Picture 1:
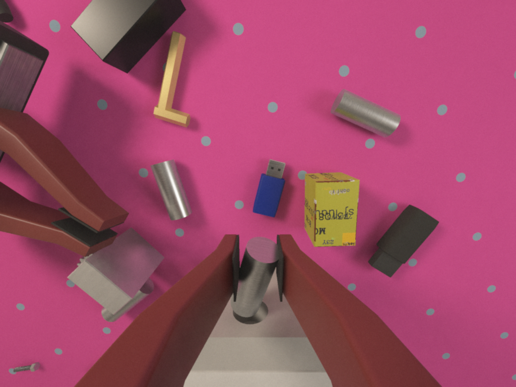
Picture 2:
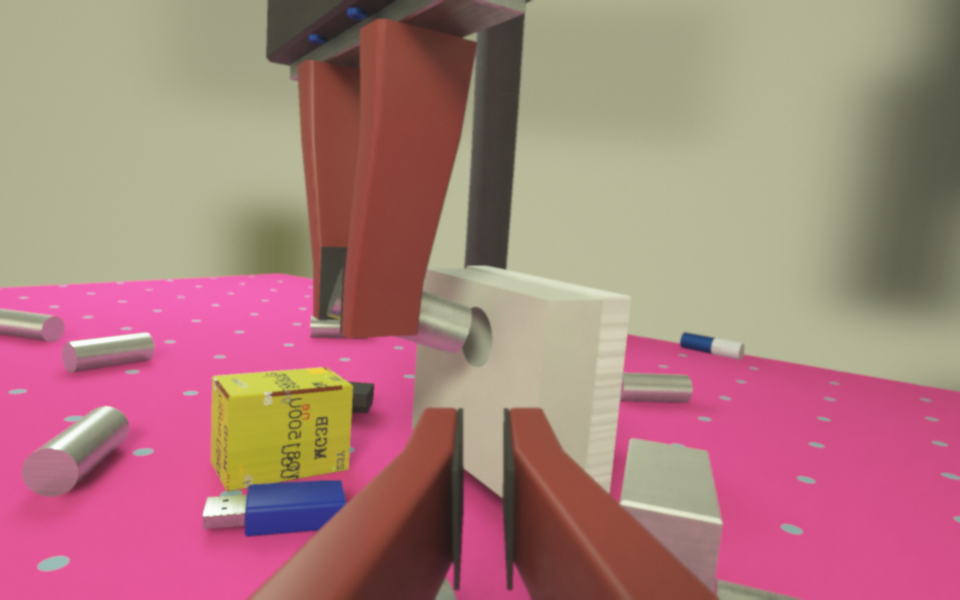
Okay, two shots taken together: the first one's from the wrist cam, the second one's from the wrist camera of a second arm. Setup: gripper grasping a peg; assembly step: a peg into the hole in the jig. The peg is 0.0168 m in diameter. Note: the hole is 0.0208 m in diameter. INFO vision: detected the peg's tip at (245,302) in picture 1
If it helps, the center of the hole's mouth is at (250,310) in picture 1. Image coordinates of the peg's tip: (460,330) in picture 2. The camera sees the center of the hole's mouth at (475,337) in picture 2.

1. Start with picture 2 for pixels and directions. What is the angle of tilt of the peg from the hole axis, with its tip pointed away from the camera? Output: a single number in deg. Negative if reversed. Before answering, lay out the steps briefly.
If it were straight, the peg would be seen about 60° from end-on
It's seen about 71° from end-on
Its rear end leans 71 - 60 = 11° away from the camera, so its tip points towards the camera
Final answer: -11
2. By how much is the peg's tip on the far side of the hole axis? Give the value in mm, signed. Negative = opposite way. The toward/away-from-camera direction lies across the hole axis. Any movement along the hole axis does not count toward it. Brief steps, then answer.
Picture 2: tip at (460,330), hole at (475,337)
Picture 1: tip at (245,302), hole at (250,310)
Let g be the gap along the axis, d the offset away from picture 2's camera, and s the offset downward in picture 2
s ≈ -2.5 mm
In picture 2 it looks 5.0 mm out along the axis: 0.85 g + 0.52 d = 5.0
In picture 1 it looks -2.9 mm across the axis (right is positive): 0.98 d - 0.19 s = -2.9
Solving: g = 8.0 mm, d = -3.4 mm
Final answer: -3.4
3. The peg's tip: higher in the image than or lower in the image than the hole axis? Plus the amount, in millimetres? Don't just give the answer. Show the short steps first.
Tip at (460,330), hole at (475,337)
Gap along the axis ≈ 7.9 mm
Pushed straight in, it lands at (480,329)
Its miss has a component of 7.5 px up in the image
Scale that way ≈ 2.96 px/mm
Offset = 7.5 / 2.96 = 2.5 mm
Final answer: 2.5 mm higher
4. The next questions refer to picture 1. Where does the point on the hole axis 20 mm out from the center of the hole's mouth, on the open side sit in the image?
(250,280)
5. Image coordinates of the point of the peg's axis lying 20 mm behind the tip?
(253,279)
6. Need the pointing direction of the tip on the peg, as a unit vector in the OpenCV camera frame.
[-0.24, 0.84, 0.50]
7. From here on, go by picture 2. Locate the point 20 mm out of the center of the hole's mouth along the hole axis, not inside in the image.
(423,339)
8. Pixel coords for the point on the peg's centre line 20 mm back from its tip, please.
(403,311)
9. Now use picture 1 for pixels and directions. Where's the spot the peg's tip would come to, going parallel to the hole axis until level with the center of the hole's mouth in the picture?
(245,314)
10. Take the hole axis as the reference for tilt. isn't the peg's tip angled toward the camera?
no
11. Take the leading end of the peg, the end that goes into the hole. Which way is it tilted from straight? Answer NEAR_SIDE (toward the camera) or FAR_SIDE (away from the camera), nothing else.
FAR_SIDE
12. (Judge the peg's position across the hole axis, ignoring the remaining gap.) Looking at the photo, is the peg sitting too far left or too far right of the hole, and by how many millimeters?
Too far left, 3.0 mm
